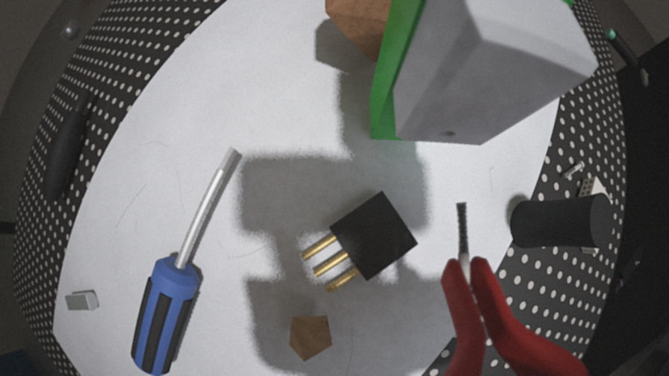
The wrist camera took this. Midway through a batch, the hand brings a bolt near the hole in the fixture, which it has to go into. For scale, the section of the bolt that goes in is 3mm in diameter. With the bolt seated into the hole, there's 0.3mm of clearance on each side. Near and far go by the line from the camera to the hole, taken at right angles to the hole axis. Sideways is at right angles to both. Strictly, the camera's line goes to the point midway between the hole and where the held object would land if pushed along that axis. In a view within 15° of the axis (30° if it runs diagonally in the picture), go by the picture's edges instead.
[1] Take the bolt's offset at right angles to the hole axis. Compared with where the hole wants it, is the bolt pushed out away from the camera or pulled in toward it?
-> Pushed out
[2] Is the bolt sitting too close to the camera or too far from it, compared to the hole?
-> Too far
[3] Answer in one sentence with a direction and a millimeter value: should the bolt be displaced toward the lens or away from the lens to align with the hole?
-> It should be displaced 5.0 mm toward the lens.
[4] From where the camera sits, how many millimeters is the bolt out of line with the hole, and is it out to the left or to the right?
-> 2.2 mm, to the right
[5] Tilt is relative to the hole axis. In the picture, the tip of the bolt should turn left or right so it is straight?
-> right
